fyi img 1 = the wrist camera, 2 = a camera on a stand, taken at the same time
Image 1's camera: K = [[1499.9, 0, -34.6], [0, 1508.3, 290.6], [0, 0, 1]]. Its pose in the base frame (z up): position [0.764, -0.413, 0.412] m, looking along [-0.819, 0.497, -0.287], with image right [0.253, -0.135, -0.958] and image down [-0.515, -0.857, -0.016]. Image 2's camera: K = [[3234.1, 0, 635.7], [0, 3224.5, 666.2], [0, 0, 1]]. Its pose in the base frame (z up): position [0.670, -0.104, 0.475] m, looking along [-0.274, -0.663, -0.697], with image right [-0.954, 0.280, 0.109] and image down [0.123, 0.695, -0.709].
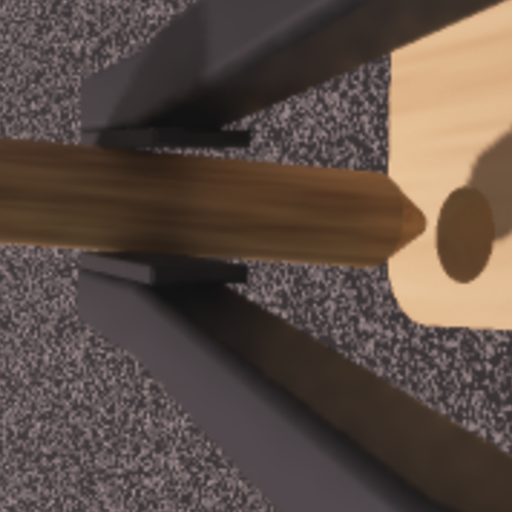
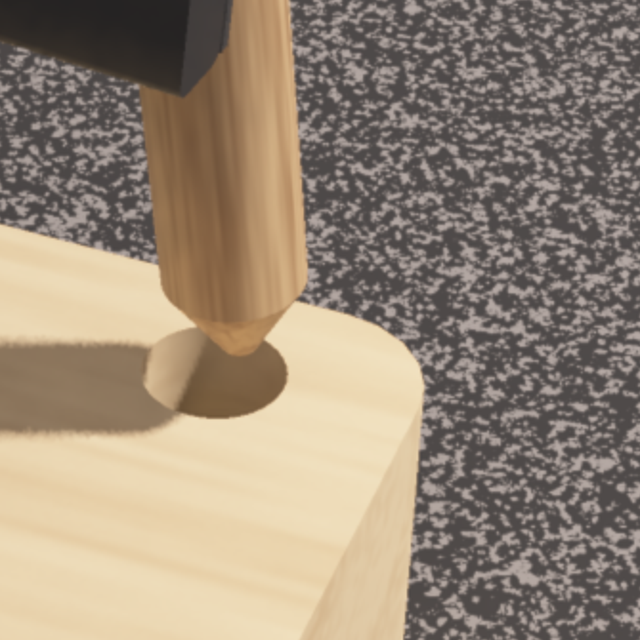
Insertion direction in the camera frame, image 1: [0.96, 0.02, 0.29]
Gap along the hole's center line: 4.9 mm
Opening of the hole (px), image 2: (214, 371)
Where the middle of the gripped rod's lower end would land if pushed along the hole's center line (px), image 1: (451, 224)
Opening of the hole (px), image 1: (464, 234)
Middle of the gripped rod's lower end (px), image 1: (419, 223)
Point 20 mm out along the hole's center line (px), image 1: (327, 230)
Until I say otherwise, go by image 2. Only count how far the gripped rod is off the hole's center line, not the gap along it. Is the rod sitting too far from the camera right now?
No
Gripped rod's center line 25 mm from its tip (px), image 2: (218, 103)
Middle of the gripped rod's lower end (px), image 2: (240, 344)
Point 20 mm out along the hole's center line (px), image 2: (219, 185)
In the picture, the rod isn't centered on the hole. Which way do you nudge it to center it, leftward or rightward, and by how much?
Leftward, 2.1 mm
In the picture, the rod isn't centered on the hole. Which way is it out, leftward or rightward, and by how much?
Rightward, 2.1 mm
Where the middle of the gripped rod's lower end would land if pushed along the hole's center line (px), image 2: (239, 388)
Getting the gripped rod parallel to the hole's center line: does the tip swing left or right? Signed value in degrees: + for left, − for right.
5
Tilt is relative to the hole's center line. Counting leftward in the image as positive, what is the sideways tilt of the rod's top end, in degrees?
5°
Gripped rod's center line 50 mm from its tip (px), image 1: (76, 196)
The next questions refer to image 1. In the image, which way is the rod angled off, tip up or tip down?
Tip down
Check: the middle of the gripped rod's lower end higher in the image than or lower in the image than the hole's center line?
Higher
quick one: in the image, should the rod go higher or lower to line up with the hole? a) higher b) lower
b
